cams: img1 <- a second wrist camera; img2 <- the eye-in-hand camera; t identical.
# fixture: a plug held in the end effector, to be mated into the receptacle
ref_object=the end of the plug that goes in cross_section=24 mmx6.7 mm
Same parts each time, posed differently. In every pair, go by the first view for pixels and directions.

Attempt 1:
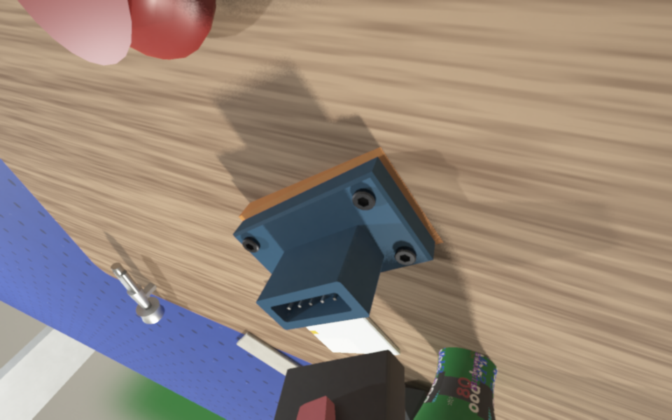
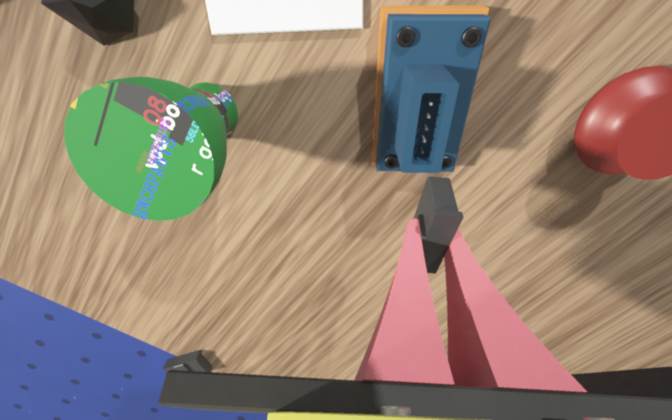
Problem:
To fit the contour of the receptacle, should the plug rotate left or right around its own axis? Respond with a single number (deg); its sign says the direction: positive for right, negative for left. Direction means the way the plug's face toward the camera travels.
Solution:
-4

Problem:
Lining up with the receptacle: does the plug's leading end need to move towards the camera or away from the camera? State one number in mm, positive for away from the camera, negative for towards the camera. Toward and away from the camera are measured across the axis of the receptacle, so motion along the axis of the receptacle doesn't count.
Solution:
12.8

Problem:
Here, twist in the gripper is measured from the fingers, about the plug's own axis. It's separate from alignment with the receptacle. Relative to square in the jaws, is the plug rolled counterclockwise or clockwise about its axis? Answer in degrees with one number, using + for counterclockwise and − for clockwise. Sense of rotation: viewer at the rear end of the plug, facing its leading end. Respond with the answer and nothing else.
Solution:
0
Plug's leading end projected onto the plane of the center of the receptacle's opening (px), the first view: [362, 298]

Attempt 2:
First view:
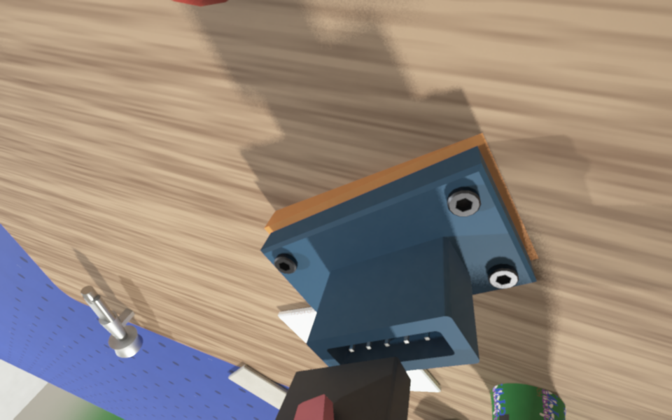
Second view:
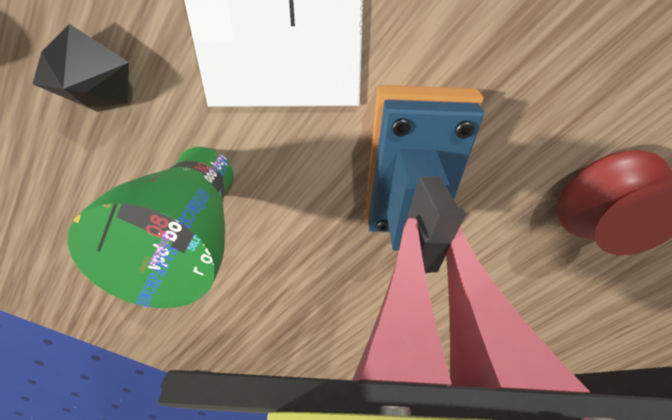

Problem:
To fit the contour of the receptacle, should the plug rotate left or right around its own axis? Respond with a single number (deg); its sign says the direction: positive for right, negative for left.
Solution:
-2

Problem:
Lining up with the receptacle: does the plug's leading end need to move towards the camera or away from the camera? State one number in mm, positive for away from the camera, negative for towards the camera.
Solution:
-6.8

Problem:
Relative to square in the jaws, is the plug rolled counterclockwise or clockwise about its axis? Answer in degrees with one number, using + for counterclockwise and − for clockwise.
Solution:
0
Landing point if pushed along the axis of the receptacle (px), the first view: [352, 362]

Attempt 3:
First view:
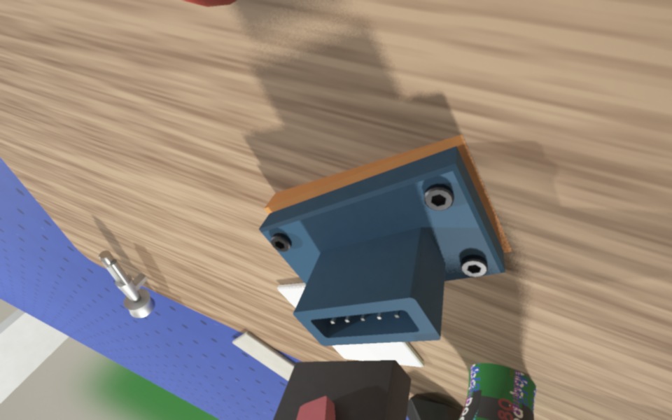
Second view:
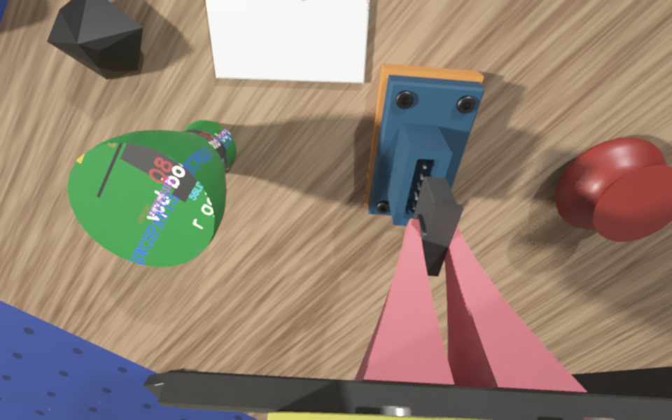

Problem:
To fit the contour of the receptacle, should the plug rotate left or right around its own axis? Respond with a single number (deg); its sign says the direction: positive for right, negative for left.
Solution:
0

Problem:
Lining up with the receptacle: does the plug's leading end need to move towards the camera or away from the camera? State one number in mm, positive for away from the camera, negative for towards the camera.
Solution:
0.0

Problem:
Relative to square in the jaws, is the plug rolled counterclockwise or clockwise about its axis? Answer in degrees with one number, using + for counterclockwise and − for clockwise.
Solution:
0
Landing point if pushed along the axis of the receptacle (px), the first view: [361, 325]

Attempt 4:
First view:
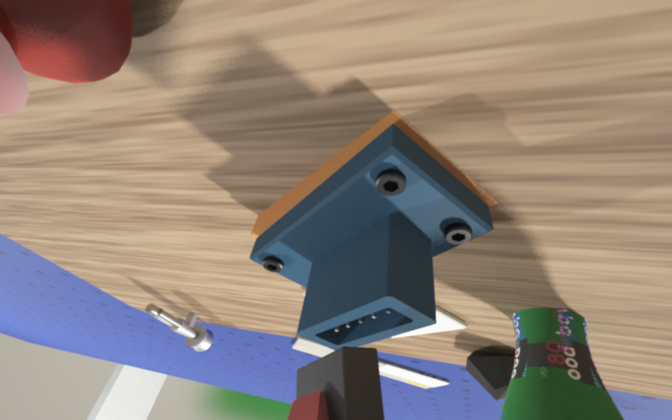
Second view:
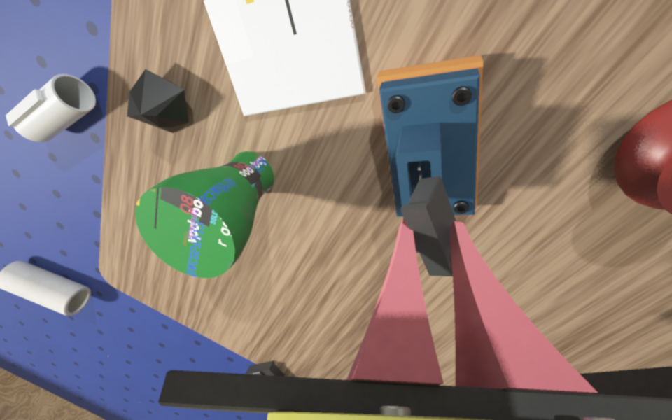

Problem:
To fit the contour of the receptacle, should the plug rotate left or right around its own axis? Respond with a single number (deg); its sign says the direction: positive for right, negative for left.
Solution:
15

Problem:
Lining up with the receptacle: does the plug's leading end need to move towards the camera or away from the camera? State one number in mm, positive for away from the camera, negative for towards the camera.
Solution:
4.3

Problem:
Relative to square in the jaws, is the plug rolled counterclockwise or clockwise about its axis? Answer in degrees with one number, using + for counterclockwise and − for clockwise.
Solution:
33
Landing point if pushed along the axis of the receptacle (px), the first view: [338, 317]
